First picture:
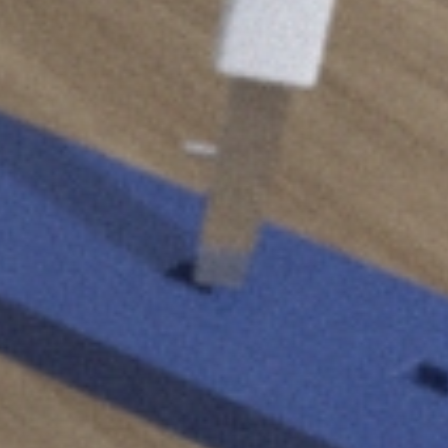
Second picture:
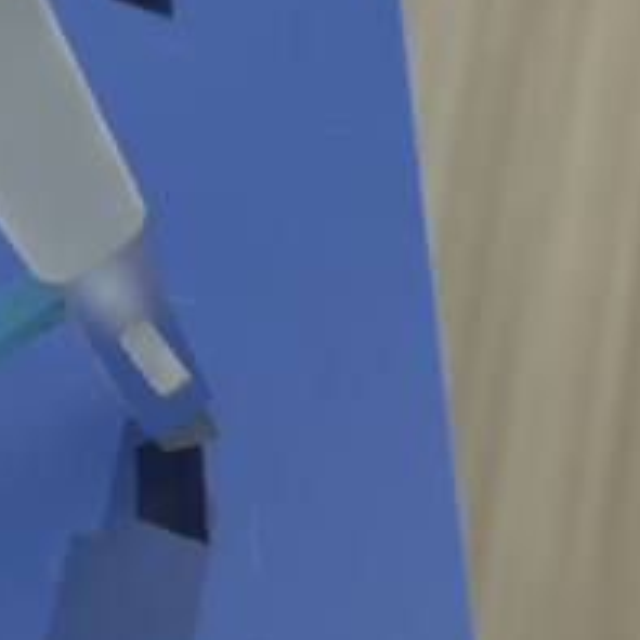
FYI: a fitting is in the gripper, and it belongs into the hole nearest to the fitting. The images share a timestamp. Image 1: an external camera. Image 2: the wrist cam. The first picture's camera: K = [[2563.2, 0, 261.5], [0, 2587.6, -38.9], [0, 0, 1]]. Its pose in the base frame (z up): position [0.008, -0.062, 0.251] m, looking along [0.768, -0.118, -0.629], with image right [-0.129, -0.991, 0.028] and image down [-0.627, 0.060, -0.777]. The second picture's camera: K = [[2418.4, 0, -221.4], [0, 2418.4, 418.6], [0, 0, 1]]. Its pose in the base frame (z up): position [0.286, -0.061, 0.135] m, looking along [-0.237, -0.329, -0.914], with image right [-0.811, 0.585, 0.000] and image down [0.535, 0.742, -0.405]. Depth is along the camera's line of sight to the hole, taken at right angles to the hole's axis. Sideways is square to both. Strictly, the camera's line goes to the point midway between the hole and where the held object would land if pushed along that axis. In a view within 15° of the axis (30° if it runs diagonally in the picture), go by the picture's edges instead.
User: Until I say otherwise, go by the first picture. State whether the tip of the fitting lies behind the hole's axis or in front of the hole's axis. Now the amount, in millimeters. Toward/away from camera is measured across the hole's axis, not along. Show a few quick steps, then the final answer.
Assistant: The first picture: tip at (217, 280), hole at (192, 274)
The second picture: tip at (169, 413), hole at (171, 480)
Let g be the gap along the axis, d the offset away from the first picture's camera, and s the offset to the right in the first picture
s ≈ 3.3 mm
In the first picture it looks -0.7 mm out along the axis: 0.7 g + 0.72 d - 0.01 s = -0.7
In the second picture it looks 3.5 mm out along the axis: 0.41 g - 0.71 d + 0.57 s = 3.5
Solving: g = 0.9 mm, d = -1.8 mm
=> 1.8 mm in front
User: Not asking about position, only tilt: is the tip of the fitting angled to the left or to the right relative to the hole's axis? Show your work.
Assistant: Tip at (217, 280)
30 mm back along its center line: (263, 67)
If it were straight, that would be at (222, 105)
The difference has a component of 41.6 px to the right
At about 8.14 px/mm, that's 41.6 / 8.14 = 5.1 mm
Its back end leans asin(5.1 / 30) = 10° that way, so its tip points to the left
=> Left
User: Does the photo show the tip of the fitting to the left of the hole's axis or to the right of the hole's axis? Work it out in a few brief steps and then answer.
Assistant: Tip at (217, 280), hole at (192, 274)
Gap along the axis ≈ 0.9 mm
Pushed straight in, it lands at (217, 285)
Its miss has a component of 25.2 px to the right
Scale that way ≈ 7.75 px/mm
Offset = 25.2 / 7.75 = 3.3 mm
=> Right
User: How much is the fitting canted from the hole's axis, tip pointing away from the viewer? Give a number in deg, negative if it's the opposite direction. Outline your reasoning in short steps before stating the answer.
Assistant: Tip at (217, 280)
30 mm back along its center line: (263, 67)
If it were straight, that would be at (222, 105)
The difference has a component of 50.2 px away from the viewer
At about 5.48 px/mm, that's 50.2 / 5.48 = 9.2 mm
Its back end leans asin(9.2 / 30) = 18° that way, so its tip points toward the viewer
=> -18
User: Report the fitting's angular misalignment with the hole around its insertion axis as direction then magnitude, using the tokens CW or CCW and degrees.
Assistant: CCW 29
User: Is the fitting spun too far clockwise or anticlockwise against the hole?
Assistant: anticlockwise
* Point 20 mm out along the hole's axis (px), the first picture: (194, 161)
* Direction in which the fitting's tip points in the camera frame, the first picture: [-0.20, 0.92, 0.35]
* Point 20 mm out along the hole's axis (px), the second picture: (233, 321)
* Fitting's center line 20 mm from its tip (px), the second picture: (82, 254)
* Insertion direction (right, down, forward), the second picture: [0.00, 0.41, 0.91]
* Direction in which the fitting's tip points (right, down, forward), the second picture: [0.35, 0.38, 0.85]
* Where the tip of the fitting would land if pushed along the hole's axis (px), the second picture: (166, 419)
